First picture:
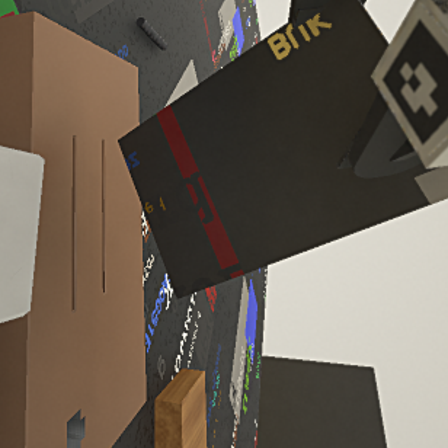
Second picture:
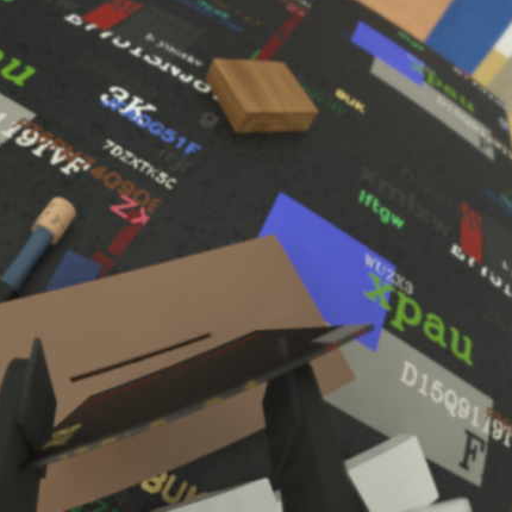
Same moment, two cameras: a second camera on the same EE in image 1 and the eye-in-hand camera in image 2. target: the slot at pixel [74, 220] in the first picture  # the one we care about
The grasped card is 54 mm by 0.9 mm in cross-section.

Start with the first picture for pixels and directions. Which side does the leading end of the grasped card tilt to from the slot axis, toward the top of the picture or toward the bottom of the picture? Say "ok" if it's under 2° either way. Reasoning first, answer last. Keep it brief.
Leading end at [145, 214]
50 mm back along its center line: [275, 145]
If it were straight, that would be at [305, 213]
The difference has a component of 64.2 px toward the top of the picture
At about 3.68 px/mm, that's 64.2 / 3.68 = 17.4 mm
Its tail end leans asin(17.4 / 50) = 20° that way, so its leading end points toward the bottom of the picture
So: Down

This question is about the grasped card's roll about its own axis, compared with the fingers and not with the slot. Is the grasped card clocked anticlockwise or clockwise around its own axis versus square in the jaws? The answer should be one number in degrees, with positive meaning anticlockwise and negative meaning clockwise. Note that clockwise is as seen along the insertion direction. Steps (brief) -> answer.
Across its leading end, its midline runs from [119, 144] to [175, 294]
Square in the fingers, that would run from [138, 147] to [154, 299]
So it's rolled about 22° anticlockwise
So: 22

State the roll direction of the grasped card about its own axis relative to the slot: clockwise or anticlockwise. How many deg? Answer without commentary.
1° anticlockwise

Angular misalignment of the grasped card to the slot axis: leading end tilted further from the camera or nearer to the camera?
Further

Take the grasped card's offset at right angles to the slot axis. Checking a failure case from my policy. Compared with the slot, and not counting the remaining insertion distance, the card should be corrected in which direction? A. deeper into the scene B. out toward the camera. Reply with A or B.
B

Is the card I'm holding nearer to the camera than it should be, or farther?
It's farther than it should be.

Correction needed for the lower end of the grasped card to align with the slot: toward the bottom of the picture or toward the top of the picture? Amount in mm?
1.8 mm down
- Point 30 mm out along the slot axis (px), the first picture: [159, 220]
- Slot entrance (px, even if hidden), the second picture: [167, 405]
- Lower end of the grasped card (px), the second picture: [174, 365]
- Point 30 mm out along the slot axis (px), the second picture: [196, 379]
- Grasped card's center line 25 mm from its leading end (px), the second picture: [176, 371]
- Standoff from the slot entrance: 21.9 mm
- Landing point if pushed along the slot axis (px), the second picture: [155, 385]
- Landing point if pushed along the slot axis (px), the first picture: [87, 214]
